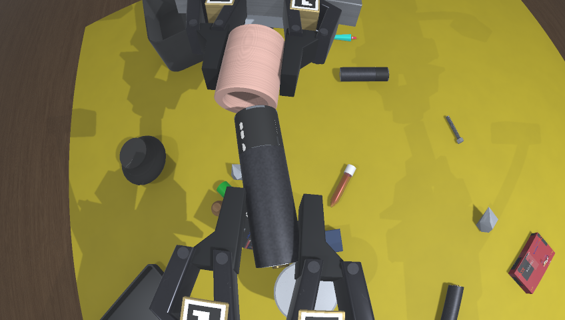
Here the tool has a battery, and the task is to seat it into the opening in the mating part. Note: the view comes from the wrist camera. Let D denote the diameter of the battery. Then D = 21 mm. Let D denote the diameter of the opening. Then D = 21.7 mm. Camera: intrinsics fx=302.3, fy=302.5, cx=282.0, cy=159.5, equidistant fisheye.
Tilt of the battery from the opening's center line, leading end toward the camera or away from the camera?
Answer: Away
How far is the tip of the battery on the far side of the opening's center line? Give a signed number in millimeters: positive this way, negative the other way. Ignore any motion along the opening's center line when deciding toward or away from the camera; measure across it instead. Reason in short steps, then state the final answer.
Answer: Leading end at x=255, y=115, opening at x=245, y=102
Gap along the axis ≈ 6.5 mm
Pushed straight in, it lands at x=257, y=103
Its miss has a component of 1.3 px toward the camera
Scale that way ≈ 0.87 px/mm
Offset = 1.3 / 0.87 = 1.5 mm
=> -1.5
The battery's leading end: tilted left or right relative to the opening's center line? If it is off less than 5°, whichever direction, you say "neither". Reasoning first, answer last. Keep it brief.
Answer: Leading end at x=255, y=115
50 mm back along its center line: x=272, y=218
If it were straight, that would be at x=240, y=220
The difference has a component of 30.5 px right
At about 2.29 px/mm, that's 30.5 / 2.29 = 13.3 mm
Its rear end leans asin(13.3 / 50) = 15° that way, so its leading end points left
=> Left
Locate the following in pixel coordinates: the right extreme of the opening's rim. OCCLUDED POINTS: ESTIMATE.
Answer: x=266, y=106
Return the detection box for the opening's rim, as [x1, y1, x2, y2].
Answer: [223, 92, 266, 112]
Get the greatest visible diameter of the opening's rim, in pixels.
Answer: 44 px
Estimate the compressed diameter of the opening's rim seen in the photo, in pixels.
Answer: 19 px
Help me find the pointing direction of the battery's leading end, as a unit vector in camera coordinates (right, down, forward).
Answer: [-0.17, -0.93, 0.31]
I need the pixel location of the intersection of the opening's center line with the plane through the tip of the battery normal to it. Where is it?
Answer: x=243, y=114
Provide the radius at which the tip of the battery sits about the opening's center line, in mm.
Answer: 6.2 mm
